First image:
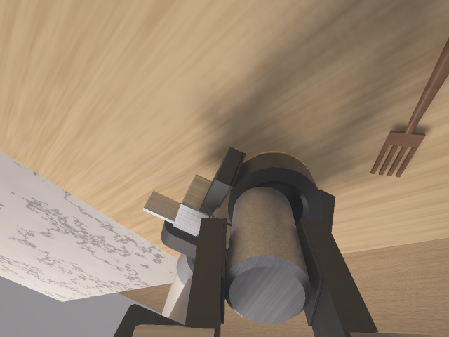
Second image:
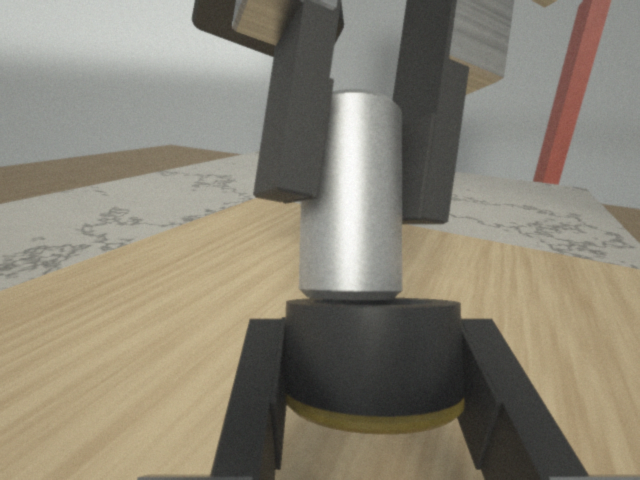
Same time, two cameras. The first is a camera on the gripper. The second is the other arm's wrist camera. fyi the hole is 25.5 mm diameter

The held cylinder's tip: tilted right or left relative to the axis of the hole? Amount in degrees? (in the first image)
Left, 1.1°
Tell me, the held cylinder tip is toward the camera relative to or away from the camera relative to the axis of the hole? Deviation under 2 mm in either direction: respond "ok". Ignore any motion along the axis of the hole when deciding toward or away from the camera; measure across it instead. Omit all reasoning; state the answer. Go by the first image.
ok
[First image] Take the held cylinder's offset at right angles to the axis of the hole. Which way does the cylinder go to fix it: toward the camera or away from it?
Away from the camera, 1.2 mm.
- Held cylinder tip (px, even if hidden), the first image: (262, 210)
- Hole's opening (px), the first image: (274, 211)
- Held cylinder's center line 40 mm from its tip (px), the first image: (265, 275)
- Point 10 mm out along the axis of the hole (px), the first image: (275, 223)
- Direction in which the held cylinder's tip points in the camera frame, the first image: [0.10, -0.36, 0.93]
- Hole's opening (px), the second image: (370, 301)
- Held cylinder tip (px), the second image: (349, 297)
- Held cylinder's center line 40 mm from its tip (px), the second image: (351, 139)
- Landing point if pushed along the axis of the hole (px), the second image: (349, 301)
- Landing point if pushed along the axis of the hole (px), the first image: (262, 209)
